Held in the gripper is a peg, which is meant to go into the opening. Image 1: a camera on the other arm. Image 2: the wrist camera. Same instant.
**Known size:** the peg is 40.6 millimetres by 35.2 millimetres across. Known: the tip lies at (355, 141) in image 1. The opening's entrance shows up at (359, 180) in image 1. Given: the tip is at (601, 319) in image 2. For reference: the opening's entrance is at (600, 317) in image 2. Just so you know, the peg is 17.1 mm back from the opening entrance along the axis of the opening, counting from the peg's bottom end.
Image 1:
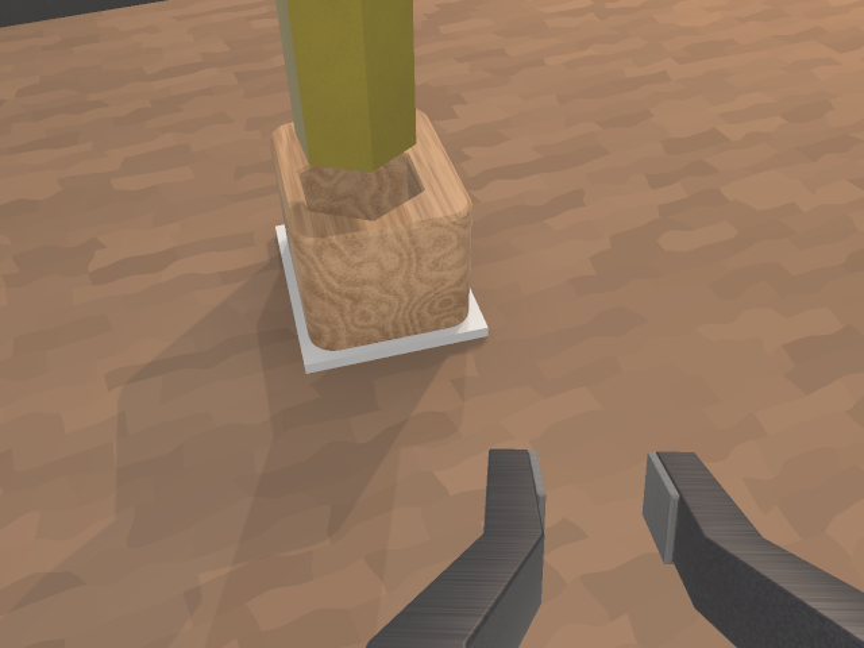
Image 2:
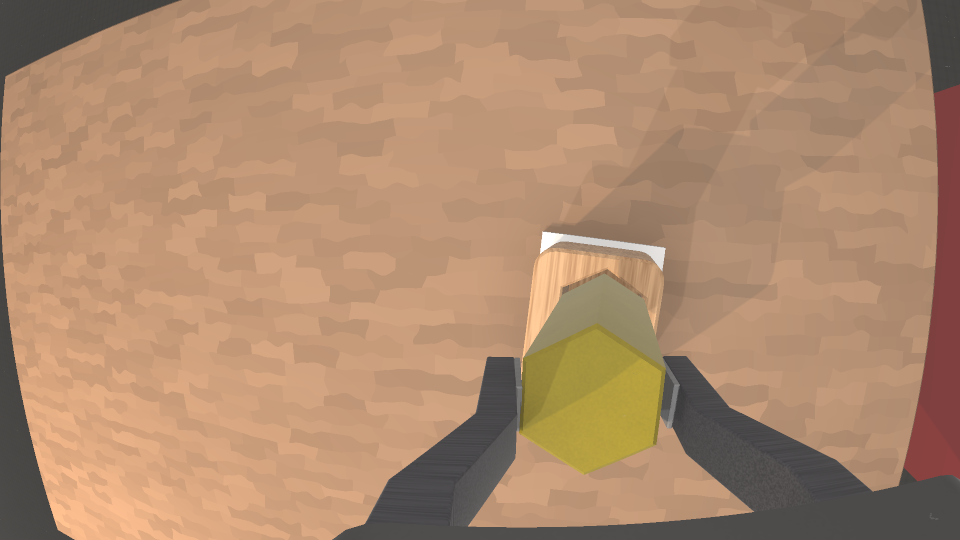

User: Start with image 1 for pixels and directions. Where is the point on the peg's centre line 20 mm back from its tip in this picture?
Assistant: (350, 84)
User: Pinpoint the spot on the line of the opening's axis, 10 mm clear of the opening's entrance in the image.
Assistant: (357, 155)
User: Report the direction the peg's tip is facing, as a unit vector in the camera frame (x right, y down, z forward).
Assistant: [0.01, 0.70, 0.71]
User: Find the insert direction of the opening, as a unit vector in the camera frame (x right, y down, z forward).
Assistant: [0.01, 0.71, 0.71]
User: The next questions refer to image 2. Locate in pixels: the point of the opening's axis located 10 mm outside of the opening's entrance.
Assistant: (600, 321)
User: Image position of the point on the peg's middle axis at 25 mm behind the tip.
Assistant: (600, 332)
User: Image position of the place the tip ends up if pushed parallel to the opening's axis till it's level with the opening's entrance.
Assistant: (602, 312)
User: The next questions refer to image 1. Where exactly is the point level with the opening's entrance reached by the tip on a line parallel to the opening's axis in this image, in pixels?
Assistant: (359, 184)
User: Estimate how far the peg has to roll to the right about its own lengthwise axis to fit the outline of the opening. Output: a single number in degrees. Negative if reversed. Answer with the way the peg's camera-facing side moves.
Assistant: -4.7
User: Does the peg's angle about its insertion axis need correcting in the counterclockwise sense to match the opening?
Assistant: No.
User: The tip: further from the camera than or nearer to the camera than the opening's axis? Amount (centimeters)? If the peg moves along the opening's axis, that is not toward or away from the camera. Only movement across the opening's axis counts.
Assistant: 0.2 cm nearer
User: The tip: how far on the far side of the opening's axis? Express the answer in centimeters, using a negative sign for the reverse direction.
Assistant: -0.2
